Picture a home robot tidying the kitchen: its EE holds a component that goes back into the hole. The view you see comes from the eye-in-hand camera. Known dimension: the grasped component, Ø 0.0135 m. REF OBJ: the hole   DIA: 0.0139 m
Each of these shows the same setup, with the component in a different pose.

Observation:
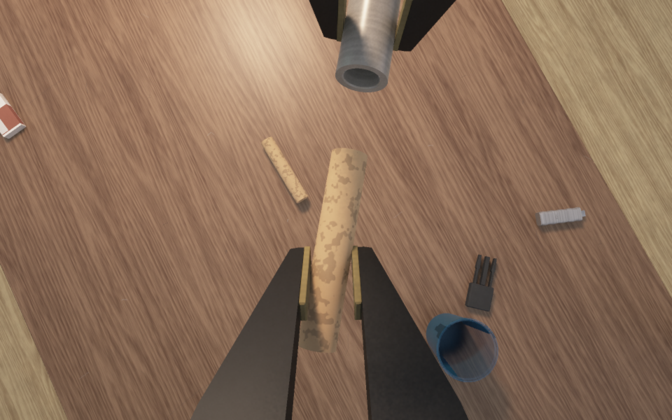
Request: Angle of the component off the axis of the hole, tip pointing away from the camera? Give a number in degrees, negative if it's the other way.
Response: -2
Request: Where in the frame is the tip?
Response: (349, 154)
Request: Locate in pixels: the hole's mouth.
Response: (361, 79)
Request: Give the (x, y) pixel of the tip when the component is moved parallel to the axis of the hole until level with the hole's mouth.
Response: (362, 82)

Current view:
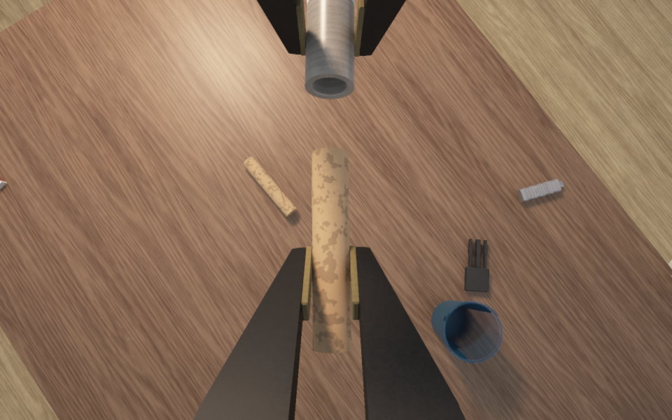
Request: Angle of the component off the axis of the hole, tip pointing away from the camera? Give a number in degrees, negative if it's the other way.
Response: -2
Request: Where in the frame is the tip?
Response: (329, 153)
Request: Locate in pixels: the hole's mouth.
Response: (329, 87)
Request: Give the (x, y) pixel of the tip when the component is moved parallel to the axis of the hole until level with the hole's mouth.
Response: (330, 79)

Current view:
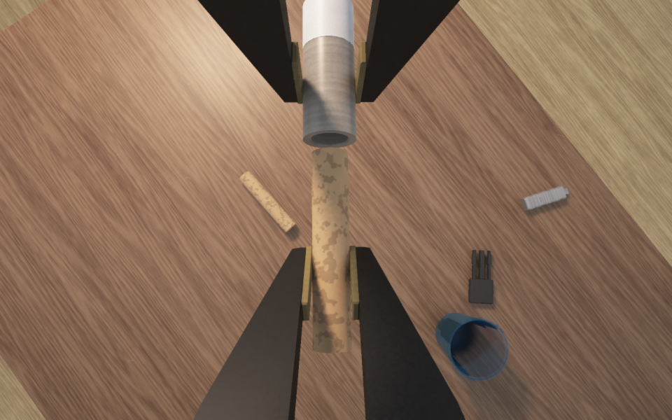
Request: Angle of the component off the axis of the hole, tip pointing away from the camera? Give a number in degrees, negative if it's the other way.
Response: 0
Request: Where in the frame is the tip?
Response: (329, 153)
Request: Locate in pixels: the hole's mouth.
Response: (329, 139)
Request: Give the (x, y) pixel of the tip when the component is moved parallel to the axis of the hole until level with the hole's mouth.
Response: (329, 139)

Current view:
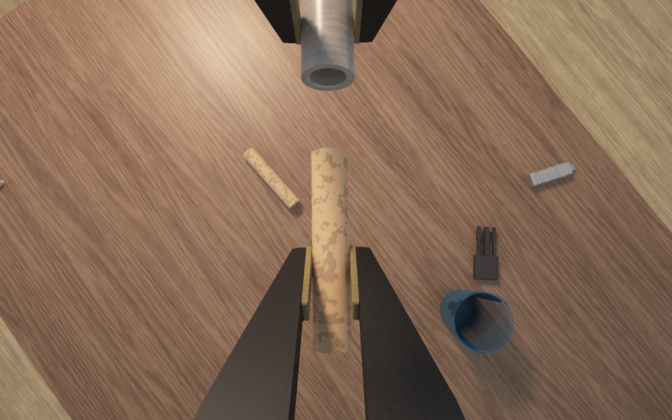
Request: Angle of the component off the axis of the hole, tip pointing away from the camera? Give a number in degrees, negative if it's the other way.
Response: +1
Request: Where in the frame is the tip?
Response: (329, 153)
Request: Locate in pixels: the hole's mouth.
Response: (328, 78)
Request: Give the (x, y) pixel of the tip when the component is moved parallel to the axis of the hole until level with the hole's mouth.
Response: (328, 84)

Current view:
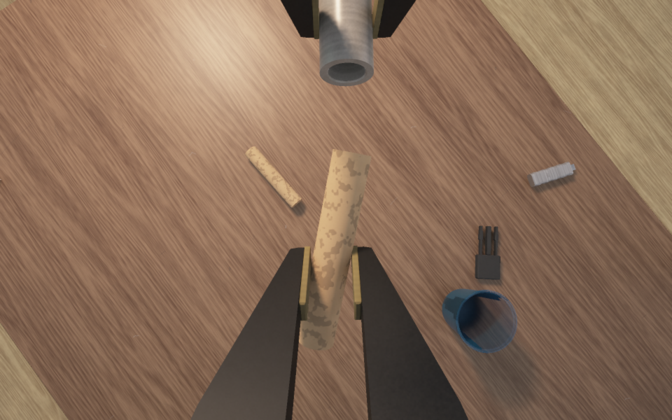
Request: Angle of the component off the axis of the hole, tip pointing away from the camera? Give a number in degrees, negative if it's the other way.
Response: -17
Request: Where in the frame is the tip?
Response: (352, 152)
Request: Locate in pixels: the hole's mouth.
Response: (346, 73)
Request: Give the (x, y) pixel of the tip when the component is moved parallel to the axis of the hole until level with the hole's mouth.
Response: (350, 65)

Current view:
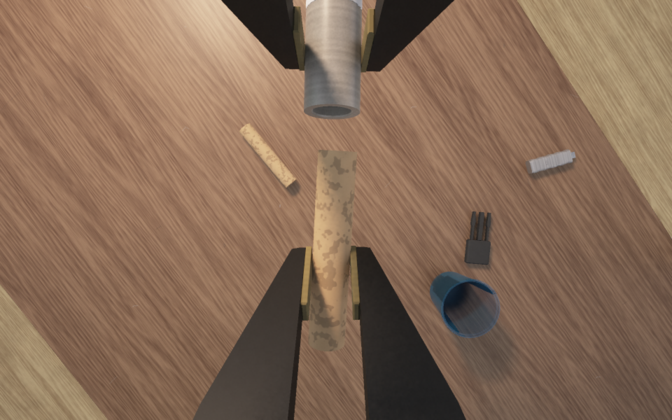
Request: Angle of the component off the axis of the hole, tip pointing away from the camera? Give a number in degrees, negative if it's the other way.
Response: -9
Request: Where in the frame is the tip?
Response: (337, 150)
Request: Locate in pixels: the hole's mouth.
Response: (331, 112)
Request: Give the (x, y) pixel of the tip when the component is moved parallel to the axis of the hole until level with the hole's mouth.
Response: (338, 108)

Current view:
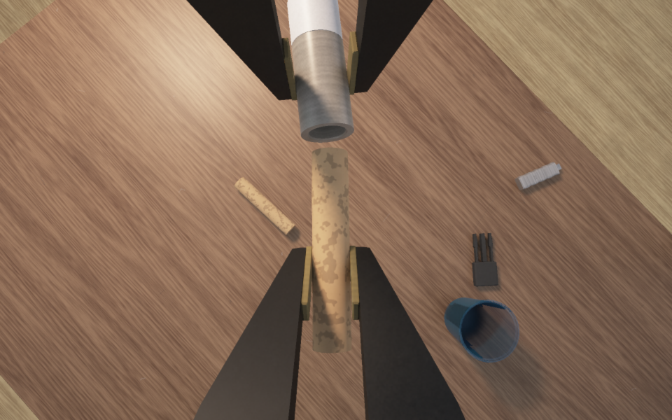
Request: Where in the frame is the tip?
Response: (329, 153)
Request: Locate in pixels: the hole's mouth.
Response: (327, 133)
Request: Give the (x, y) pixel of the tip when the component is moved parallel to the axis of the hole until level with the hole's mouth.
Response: (327, 133)

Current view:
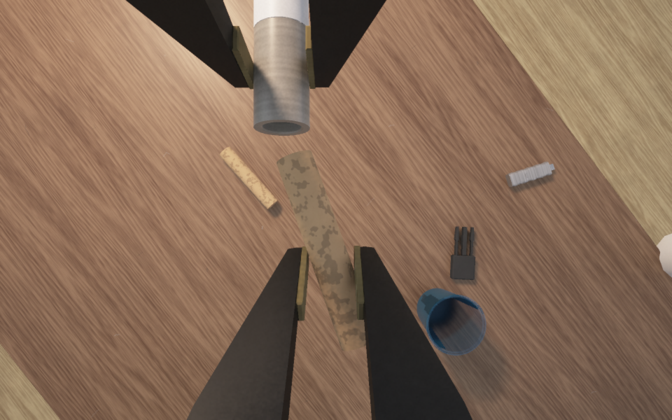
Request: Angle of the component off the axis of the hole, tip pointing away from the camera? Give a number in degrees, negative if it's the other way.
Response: +2
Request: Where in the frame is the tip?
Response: (294, 157)
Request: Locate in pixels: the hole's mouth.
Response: (282, 128)
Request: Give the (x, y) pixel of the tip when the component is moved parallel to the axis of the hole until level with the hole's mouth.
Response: (293, 130)
